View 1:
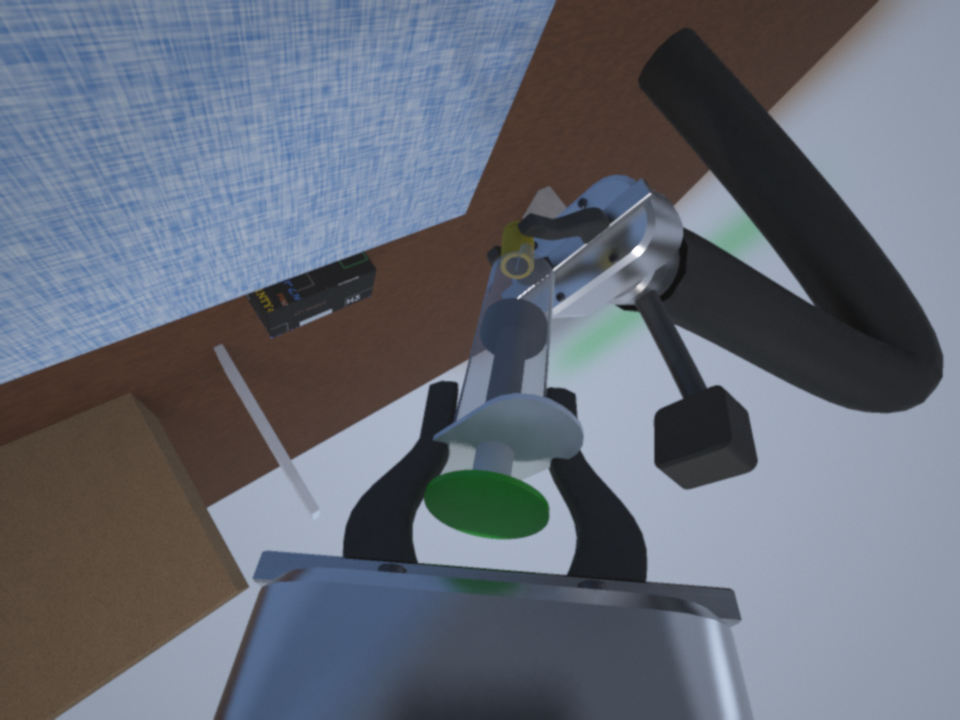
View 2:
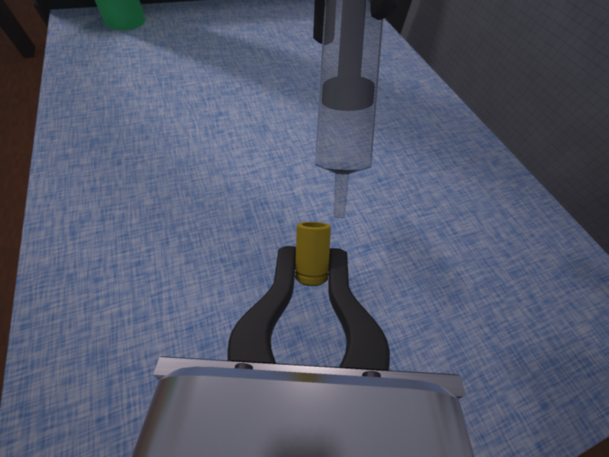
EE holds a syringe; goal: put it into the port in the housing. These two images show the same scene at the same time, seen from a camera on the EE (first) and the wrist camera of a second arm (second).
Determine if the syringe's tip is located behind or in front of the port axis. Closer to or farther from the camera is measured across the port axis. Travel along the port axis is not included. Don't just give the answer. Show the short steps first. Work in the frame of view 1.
View 1: leading end at (526,248), port at (517,266)
View 2: leading end at (339,217), port at (313,224)
Let g be the gap along the axis, d the offset away from view 1's camera, and s the offset to the right in view 1
s ≈ 3.6 mm
In view 1 it looks -6.8 mm out along the axis: 0.61 g + 0.79 d - 0.01 s = -6.8
In view 2 it looks 3.5 mm out along the axis: 0.98 g - 0.13 d - 0.14 s = 3.5
Solving: g = 2.7 mm, d = -10.6 mm
Final answer: In front

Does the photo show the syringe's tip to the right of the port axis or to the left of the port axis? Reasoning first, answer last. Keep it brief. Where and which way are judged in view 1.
Leading end at (526,248), port at (517,266)
Gap along the axis ≈ 2.7 mm
Pushed straight in, it lands at (526,244)
Its miss has a component of 9.1 px to the right
Scale that way ≈ 2.51 px/mm
Offset = 9.1 / 2.51 = 3.6 mm
Final answer: Right

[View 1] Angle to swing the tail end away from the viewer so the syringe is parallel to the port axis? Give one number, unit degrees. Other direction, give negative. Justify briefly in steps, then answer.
Leading end at (526,248)
50 mm back along its center line: (513,333)
If it were straight, that would be at (525,344)
The difference has a component of 10.0 px toward the viewer
At about 2.2 px/mm, that's 10.0 / 2.2 = 4.5 mm
Its tail end leans asin(4.5 / 50) = 5° that way, so its leading end points away from the viewer
Final answer: 5

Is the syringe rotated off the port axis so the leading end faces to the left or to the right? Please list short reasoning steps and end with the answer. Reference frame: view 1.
Leading end at (526,248)
50 mm back along its center line: (513,333)
If it were straight, that would be at (525,344)
The difference has a component of 11.9 px to the left
At about 3.23 px/mm, that's 11.9 / 3.23 = 3.7 mm
Its tail end leans asin(3.7 / 50) = 4° that way, so its leading end points to the right
Final answer: Right
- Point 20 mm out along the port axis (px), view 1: (515,299)
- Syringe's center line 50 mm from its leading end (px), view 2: (348,91)
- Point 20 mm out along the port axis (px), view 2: (316,174)
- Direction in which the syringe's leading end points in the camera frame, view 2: [-0.06, 0.99, 0.09]
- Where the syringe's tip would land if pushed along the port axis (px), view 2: (338,223)

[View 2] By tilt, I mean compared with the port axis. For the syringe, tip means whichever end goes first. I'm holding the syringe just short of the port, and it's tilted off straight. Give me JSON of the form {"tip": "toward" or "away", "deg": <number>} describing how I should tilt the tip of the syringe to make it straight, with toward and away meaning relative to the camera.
{"tip": "away", "deg": 7}

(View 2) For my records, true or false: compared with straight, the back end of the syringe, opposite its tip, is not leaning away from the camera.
False
